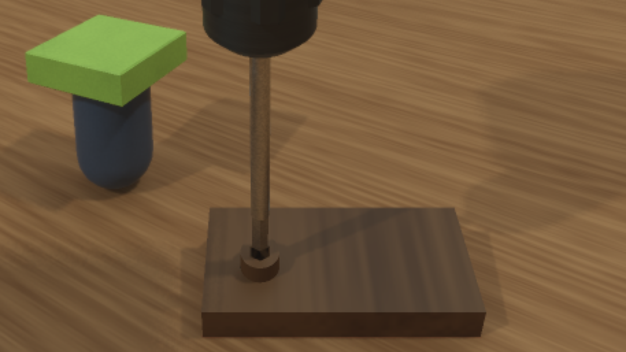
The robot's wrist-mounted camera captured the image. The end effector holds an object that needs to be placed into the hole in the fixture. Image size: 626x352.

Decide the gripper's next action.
It's lined up and straight, so push it straight in.

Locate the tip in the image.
(260, 244)

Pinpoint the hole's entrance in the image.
(260, 251)

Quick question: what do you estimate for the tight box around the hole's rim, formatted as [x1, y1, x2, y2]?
[251, 243, 268, 259]

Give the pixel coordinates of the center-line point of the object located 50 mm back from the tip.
(260, 68)

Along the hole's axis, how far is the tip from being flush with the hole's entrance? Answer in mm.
2 mm

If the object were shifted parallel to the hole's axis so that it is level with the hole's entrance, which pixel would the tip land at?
(260, 251)

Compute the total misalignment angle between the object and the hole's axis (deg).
0.0 degrees
